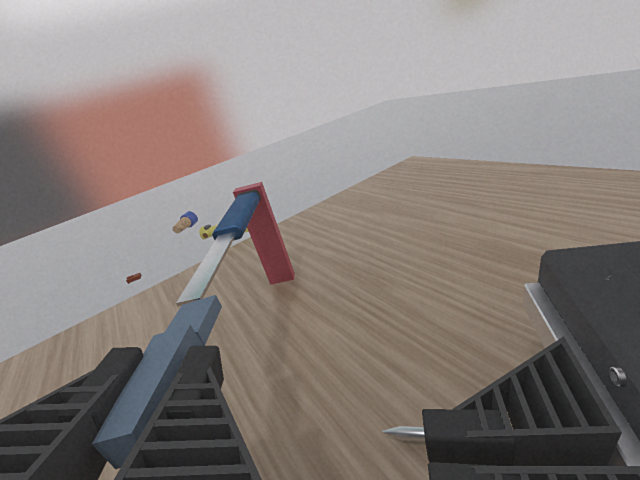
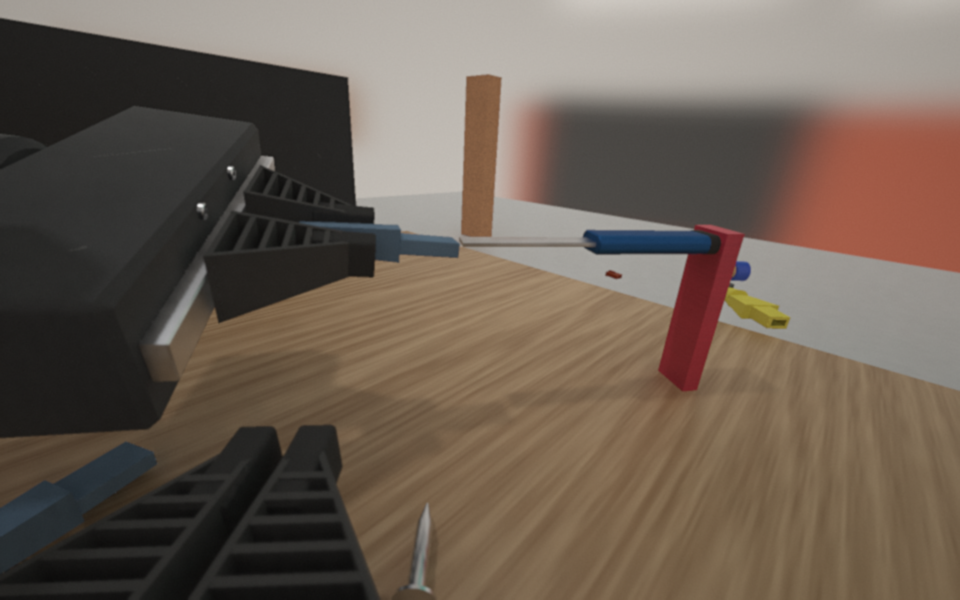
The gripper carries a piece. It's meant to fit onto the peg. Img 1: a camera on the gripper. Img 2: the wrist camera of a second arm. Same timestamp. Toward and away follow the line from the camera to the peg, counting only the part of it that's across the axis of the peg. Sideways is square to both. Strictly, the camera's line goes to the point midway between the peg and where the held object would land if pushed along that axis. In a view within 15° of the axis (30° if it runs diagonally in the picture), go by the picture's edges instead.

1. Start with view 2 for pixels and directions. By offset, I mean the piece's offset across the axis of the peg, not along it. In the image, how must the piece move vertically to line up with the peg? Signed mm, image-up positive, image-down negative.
+2.4 mm
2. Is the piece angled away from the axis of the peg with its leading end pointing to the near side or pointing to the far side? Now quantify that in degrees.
Far side, 5°
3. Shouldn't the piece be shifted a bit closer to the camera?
No
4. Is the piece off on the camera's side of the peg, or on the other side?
the camera's side
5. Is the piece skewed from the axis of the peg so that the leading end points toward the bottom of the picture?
Yes
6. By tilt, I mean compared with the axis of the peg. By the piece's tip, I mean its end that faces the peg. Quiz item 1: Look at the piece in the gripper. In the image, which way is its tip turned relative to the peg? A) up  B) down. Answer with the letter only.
B
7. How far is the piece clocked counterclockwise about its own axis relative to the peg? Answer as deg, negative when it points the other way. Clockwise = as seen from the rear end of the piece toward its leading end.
3
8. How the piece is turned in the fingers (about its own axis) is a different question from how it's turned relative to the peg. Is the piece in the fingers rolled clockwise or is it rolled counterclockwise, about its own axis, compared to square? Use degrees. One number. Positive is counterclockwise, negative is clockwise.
18
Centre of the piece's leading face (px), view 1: (202, 305)
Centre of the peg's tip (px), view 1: (188, 302)
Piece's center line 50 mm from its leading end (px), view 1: (146, 408)
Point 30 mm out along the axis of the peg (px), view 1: (157, 357)
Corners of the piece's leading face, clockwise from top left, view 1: (181, 304), (216, 294), (222, 306), (188, 316)
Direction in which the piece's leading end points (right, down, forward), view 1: [-0.04, -0.39, 0.92]
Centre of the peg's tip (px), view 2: (461, 241)
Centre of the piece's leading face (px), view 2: (455, 247)
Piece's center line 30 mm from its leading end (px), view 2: (384, 242)
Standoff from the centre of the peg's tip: 3.7 mm
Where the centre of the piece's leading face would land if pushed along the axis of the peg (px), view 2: (463, 247)
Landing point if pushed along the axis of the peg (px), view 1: (205, 300)
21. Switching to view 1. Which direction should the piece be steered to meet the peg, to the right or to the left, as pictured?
It should be steered to the left.
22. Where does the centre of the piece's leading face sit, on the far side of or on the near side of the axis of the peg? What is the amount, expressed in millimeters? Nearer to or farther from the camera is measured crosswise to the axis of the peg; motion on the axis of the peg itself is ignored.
Near side, 4.8 mm
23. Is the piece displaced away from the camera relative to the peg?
No
